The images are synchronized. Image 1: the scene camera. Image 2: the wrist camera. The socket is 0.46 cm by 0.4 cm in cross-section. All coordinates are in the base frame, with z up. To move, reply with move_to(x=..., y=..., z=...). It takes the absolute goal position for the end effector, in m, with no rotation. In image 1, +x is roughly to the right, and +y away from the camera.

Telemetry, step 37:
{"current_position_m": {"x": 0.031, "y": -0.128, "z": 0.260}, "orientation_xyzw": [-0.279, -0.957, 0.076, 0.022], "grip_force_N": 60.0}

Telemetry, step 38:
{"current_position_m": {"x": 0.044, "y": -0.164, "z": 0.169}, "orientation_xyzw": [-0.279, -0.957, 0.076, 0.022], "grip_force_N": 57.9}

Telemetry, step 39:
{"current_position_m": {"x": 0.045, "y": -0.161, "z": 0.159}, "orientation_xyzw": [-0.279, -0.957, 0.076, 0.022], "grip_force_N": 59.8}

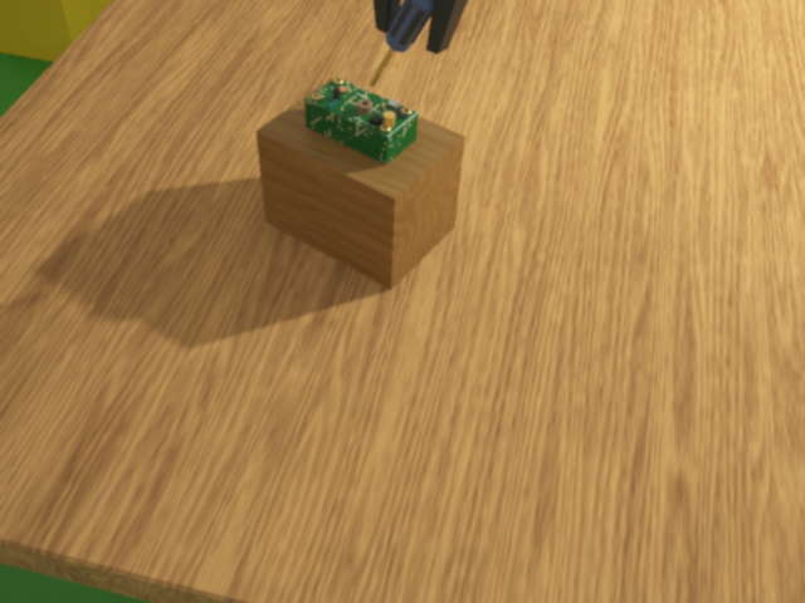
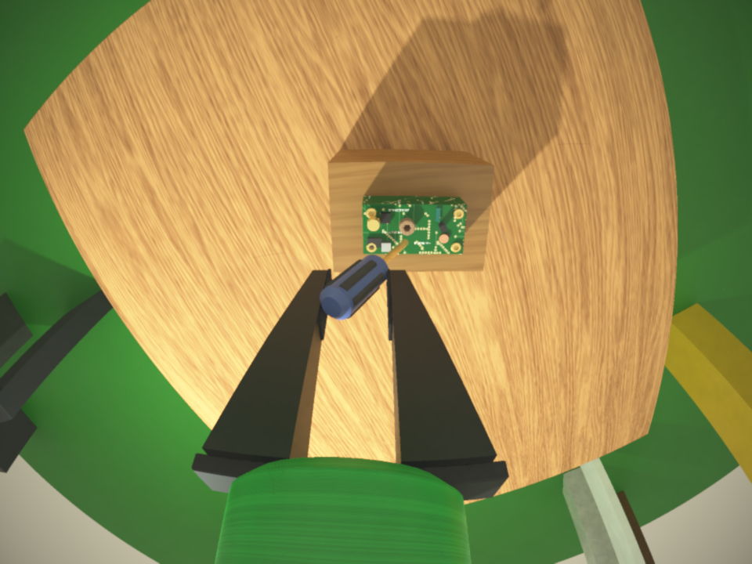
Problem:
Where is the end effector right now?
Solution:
{"x": 0.045, "y": -0.161, "z": 0.159}
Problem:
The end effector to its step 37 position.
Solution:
move_to(x=0.031, y=-0.128, z=0.260)
